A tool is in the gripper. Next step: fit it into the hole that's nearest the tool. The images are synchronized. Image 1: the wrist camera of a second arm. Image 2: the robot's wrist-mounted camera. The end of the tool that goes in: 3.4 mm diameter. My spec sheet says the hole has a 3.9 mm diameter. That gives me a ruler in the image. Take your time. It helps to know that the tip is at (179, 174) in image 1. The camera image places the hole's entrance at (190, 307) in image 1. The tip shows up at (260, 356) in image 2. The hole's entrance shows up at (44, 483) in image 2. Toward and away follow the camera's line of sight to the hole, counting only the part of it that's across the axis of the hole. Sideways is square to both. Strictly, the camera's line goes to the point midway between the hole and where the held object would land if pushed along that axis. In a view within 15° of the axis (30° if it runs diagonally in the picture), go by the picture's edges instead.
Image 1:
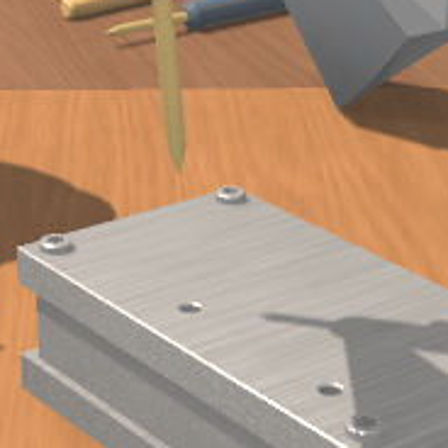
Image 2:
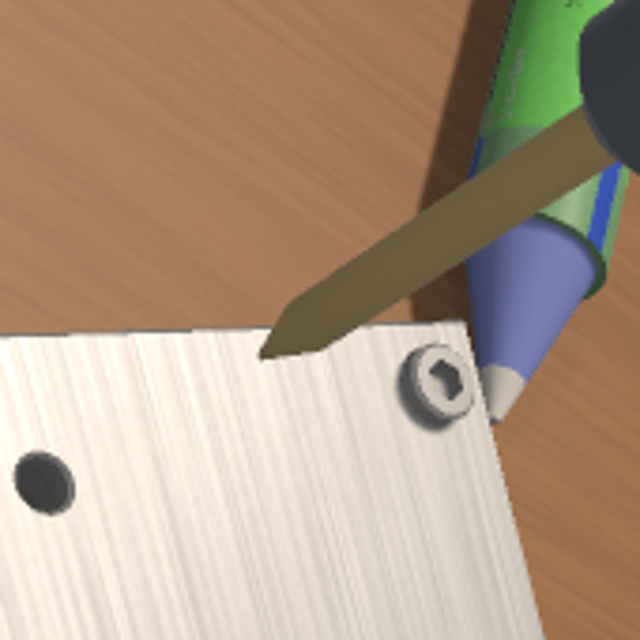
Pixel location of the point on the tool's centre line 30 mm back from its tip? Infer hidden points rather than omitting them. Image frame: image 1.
(162, 7)
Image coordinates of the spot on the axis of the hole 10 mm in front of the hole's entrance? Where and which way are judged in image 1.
(190, 257)
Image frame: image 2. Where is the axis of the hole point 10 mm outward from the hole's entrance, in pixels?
(117, 446)
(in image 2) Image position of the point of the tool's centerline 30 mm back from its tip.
(577, 147)
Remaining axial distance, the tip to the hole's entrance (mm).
25.7 mm
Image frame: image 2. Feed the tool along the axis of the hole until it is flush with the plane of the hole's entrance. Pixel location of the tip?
(59, 461)
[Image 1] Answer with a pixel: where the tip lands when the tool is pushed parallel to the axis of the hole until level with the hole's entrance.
(178, 306)
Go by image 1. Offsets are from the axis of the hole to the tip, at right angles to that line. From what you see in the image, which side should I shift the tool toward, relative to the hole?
The right
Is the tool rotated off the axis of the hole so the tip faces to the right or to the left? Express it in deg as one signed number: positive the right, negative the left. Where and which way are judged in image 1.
6
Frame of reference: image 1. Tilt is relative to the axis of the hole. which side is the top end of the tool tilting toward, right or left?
left
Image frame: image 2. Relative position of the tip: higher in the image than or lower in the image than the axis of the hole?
higher
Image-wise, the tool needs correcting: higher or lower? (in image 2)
Lower
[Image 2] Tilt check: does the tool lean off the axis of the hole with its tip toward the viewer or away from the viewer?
toward
